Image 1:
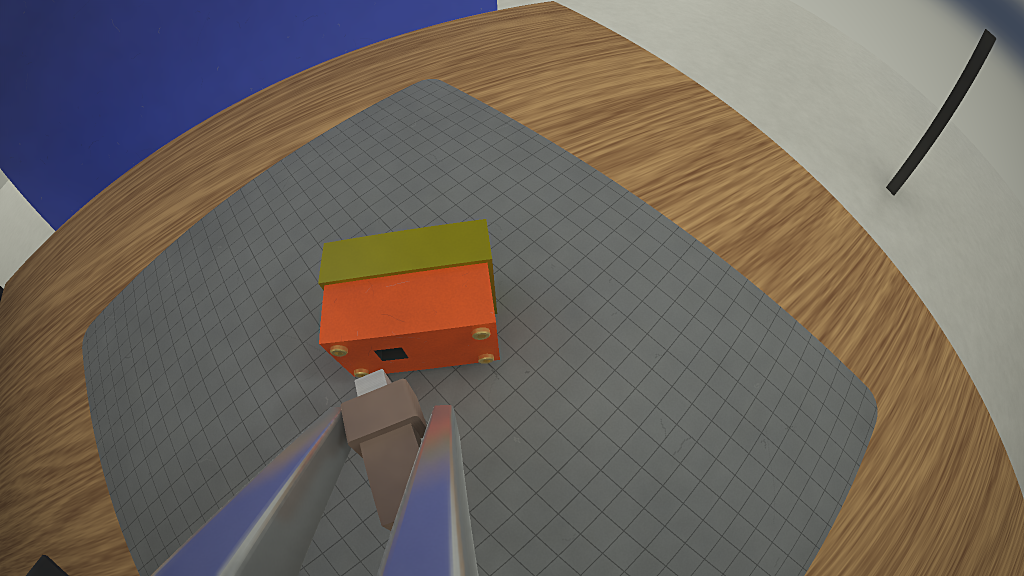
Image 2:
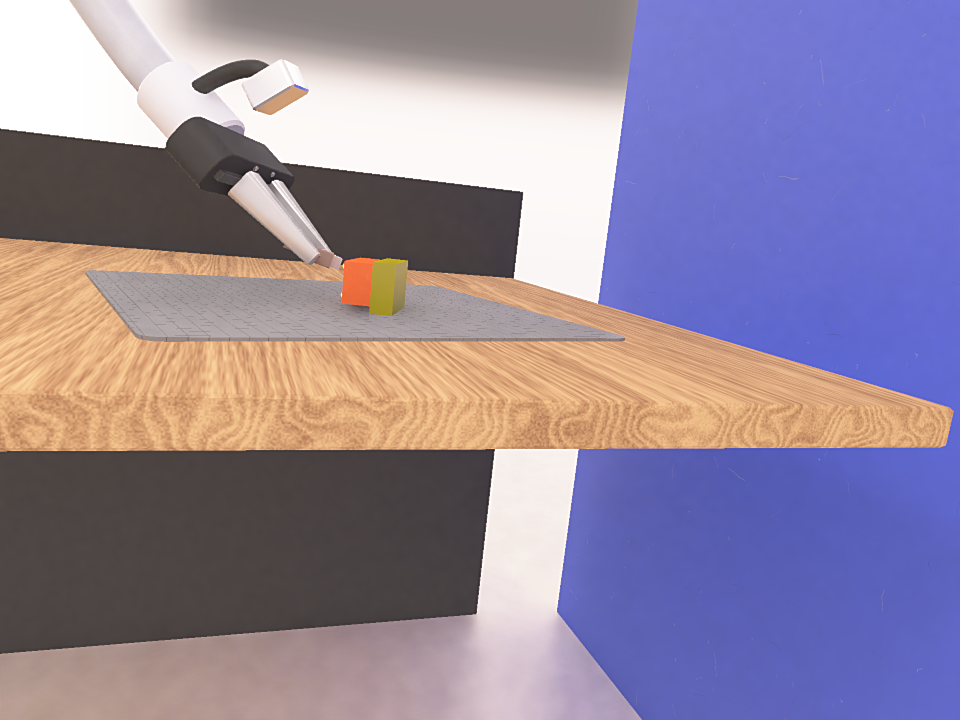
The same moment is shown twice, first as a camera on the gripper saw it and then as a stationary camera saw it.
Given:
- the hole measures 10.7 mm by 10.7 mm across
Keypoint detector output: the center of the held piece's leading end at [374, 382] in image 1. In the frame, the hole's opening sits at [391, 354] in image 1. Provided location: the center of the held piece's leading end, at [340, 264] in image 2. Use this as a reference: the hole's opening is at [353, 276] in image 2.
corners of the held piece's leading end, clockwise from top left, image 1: [355, 379], [382, 368], [392, 385], [367, 395]
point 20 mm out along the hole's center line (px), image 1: [393, 406]
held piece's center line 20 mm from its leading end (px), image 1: [387, 431]
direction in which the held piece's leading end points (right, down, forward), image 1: [-0.42, -0.58, 0.70]
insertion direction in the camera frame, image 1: [-0.15, -0.84, 0.52]
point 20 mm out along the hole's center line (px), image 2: [331, 274]
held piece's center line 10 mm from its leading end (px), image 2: [329, 259]
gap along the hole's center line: 13.7 mm
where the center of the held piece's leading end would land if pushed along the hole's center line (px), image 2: [355, 265]
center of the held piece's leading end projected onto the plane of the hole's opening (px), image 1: [374, 345]

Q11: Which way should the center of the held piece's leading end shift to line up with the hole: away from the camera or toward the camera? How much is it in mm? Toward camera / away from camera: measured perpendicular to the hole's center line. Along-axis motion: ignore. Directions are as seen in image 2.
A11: 2.9 mm toward

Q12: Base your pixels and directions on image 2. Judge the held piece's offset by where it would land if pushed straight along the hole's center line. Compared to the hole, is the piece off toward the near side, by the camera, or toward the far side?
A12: Toward the far side, 2.9 mm.

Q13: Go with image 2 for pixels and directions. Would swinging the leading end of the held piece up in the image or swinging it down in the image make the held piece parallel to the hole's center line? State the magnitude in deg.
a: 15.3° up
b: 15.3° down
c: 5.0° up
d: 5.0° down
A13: a

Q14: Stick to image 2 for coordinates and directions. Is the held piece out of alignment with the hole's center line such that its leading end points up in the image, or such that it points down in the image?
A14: down

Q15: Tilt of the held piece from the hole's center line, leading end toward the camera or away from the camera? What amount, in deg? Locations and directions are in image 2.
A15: 18.5° away

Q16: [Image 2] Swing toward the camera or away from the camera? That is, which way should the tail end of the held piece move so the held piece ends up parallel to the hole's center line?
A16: away

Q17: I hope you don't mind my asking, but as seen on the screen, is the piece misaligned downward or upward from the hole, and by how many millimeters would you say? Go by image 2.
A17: Upward, 9.8 mm
